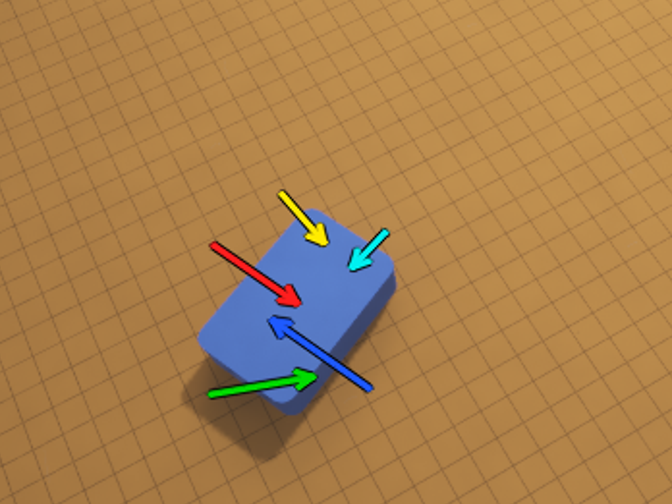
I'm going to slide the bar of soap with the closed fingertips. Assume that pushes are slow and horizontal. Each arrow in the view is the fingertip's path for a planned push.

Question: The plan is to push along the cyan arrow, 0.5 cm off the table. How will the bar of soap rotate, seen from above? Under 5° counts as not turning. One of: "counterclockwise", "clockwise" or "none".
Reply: none
